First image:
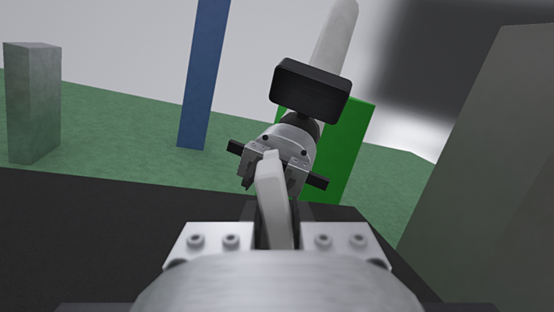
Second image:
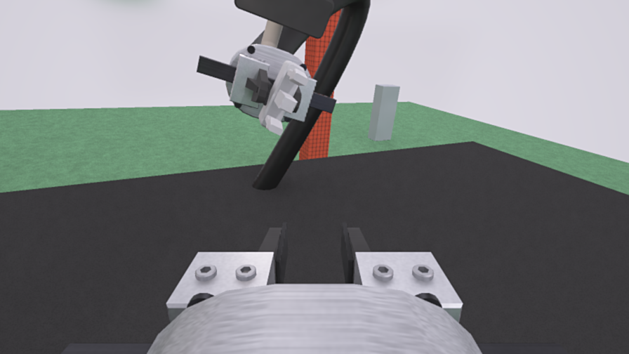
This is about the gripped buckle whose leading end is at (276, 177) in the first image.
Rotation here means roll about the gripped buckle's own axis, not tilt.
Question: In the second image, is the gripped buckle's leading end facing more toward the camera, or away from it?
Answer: toward
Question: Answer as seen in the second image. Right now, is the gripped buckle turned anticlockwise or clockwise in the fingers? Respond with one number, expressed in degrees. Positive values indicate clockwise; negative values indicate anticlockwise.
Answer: 10.1
